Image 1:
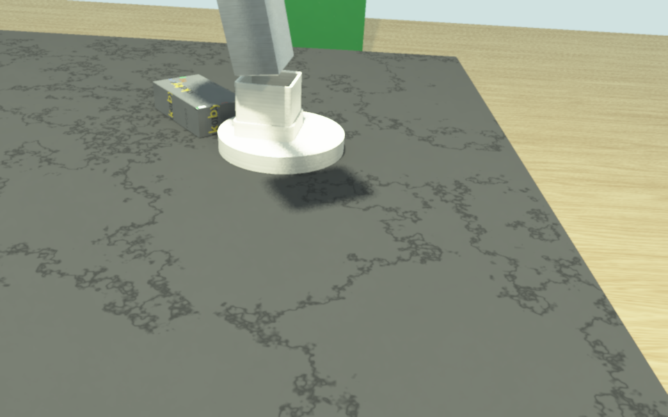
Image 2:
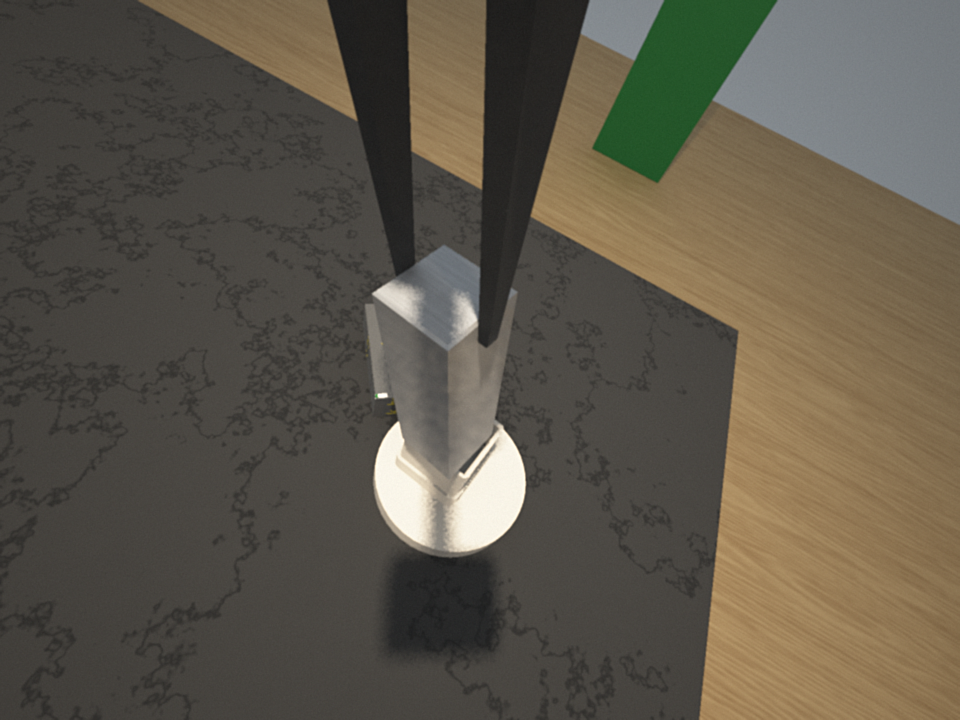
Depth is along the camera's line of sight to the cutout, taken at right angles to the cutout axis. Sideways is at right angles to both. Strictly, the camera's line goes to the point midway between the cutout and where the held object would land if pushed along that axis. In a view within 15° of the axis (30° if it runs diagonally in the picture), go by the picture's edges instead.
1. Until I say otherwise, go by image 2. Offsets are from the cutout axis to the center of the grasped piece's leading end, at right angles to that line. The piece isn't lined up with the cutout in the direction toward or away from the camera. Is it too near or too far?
Too near
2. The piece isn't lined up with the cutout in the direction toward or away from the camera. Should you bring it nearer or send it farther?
Farther
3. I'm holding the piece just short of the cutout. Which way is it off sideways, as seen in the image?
Left.
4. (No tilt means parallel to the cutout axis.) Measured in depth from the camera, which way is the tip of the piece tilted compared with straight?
Away from the camera
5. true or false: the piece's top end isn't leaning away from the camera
true
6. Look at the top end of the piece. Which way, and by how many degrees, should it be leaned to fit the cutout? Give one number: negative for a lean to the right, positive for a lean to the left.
-11°
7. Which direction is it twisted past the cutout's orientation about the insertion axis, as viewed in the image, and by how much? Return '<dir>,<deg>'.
clockwise,7
